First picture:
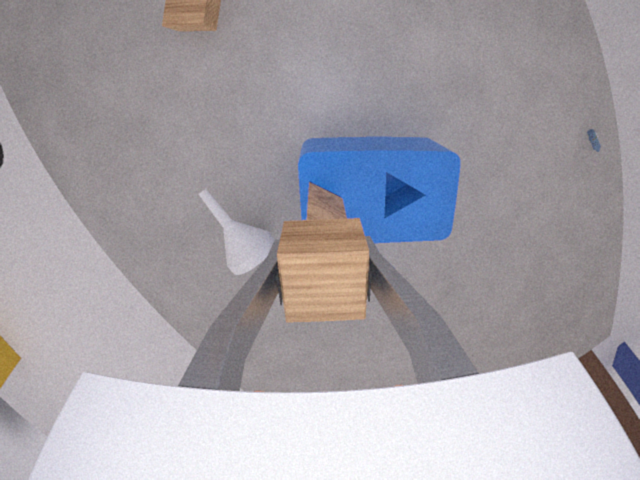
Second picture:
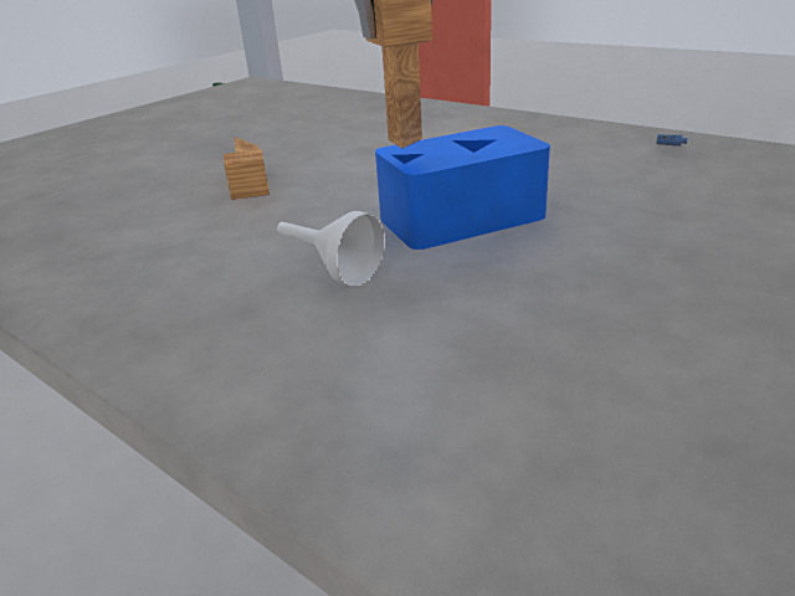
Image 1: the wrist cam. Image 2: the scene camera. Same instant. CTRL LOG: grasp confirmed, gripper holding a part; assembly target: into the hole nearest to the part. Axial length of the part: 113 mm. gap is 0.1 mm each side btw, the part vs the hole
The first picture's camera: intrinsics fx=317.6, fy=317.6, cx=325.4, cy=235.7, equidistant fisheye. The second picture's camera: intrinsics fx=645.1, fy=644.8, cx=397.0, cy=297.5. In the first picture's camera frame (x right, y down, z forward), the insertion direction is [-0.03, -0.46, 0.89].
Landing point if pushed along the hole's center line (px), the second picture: x=404, y=156

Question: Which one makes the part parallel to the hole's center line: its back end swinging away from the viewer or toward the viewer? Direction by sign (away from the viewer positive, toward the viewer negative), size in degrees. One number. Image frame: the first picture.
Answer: 0
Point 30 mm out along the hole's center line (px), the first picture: x=321, y=212
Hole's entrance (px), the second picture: x=406, y=157
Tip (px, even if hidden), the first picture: x=320, y=198

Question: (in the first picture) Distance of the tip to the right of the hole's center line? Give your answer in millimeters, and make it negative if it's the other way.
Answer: 0.0
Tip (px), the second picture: x=404, y=143
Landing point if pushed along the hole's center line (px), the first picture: x=320, y=194

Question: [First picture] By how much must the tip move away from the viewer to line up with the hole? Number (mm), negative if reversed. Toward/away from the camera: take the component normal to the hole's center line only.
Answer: 3.3

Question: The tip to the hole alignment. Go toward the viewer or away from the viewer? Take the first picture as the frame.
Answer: Away
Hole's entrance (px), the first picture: x=320, y=197
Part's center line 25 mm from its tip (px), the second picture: x=402, y=112
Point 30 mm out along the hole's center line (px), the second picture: x=404, y=120
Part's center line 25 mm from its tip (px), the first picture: x=321, y=211
